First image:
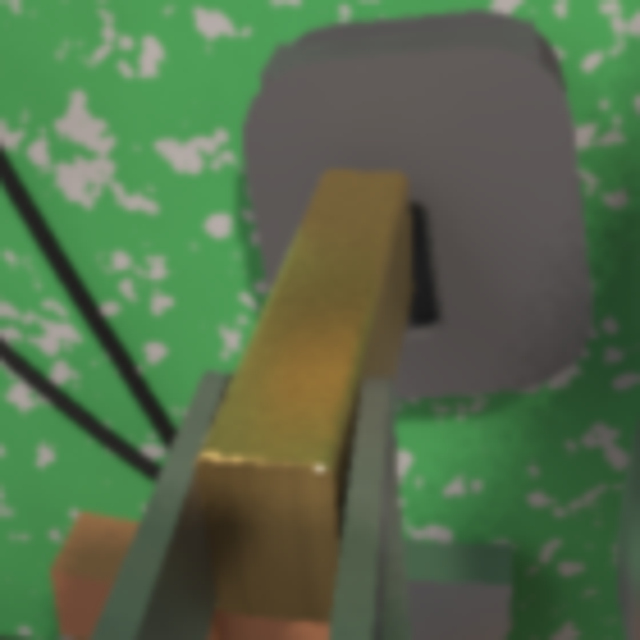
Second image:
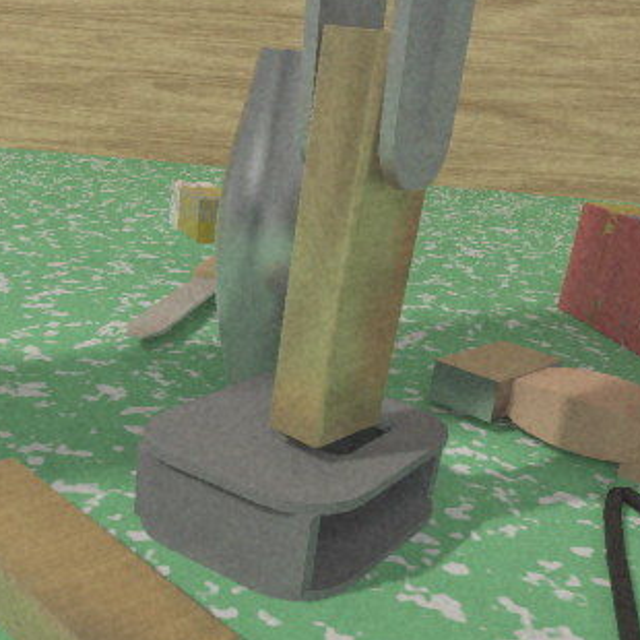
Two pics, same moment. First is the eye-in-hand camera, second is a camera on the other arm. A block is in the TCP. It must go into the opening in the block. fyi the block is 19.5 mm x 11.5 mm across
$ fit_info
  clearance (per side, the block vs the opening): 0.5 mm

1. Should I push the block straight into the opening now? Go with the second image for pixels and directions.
No. Roll the block 6° counterclockwise, as seen from its tail end. Move the block 0.29 cm right and 0.74 cm farther from the camera. Then slide it straight in.

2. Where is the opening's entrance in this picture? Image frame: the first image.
[384, 273]

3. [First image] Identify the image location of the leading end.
[367, 235]

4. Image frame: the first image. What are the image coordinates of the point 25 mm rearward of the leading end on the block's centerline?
[338, 330]

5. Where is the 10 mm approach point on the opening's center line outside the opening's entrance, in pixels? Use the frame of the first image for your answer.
[378, 308]

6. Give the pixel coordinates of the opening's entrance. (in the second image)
[340, 428]

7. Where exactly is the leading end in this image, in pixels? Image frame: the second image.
[324, 423]

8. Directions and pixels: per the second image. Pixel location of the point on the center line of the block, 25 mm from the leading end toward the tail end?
[348, 287]

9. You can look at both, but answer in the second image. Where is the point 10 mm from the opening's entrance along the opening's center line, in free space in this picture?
[347, 378]

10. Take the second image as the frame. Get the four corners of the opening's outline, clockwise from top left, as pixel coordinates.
[282, 433], [339, 404], [395, 423], [340, 454]

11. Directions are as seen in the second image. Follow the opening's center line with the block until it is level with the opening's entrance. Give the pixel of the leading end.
[322, 441]

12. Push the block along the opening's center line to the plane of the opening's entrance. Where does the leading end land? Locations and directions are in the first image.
[370, 224]

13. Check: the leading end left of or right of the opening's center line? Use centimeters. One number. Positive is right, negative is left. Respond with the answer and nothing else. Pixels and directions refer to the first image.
-0.33

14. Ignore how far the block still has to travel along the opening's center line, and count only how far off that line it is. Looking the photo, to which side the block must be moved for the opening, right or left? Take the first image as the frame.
Right
